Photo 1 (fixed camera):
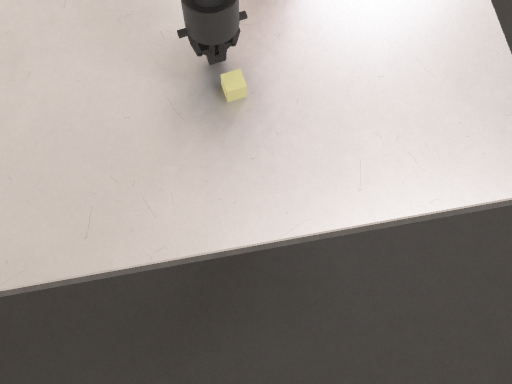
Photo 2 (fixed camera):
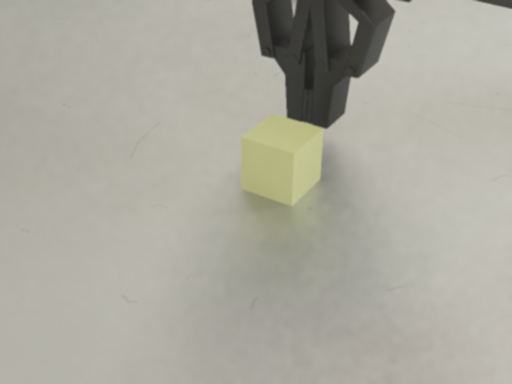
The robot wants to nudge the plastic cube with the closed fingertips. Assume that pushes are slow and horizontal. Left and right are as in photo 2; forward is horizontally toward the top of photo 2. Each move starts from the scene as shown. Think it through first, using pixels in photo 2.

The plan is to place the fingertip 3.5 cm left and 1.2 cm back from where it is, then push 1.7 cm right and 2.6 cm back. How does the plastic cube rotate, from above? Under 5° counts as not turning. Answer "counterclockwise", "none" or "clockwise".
Center of mass: (281, 158)
Path: (248, 125) to (283, 151)
Looking along the push, its line passes 0.7 cm left of the center of mass.
Pushing on the left turns it clockwise.
Answer: clockwise

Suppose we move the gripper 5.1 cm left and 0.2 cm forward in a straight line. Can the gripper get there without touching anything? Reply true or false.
Path of the gripper's tip: (315, 115) to (218, 113)
Height above the table: 1.1 cm to 1.1 cm
Nothing is in the way.
Answer: true

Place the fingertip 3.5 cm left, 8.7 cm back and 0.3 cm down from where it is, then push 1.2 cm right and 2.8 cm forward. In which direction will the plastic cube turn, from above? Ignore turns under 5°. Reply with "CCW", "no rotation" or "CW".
Center of mass: (281, 158)
Path: (245, 214) to (273, 179)
The line of the push goes through the center of mass.
That leaves almost no lever to turn it.
Answer: no rotation

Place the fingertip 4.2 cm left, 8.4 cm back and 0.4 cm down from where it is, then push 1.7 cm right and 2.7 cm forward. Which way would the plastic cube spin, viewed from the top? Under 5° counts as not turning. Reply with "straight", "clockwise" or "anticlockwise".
Center of mass: (281, 158)
Path: (230, 213) to (268, 180)
The line of the push goes through the center of mass.
That leaves almost no lever to turn it.
Answer: straight

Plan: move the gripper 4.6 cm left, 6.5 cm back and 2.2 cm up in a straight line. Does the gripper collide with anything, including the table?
Path of the gripper's tip: (315, 115) to (220, 138)
Height above the table: 1.1 cm to 3.3 cm
After 2.8 cm, a finger hits the plastic cube at (271, 114).
Answer: Yes

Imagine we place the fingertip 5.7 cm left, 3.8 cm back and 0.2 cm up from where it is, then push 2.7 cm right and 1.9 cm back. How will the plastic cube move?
Center of mass: (281, 158)
Path: (201, 147) to (259, 168)
Looking along the push, its line passes 1.3 cm right of the center of mass.
Pushing on the right turns it counterclockwise.
Answer: It slides, and turns counterclockwise by about 25° (seen from above).
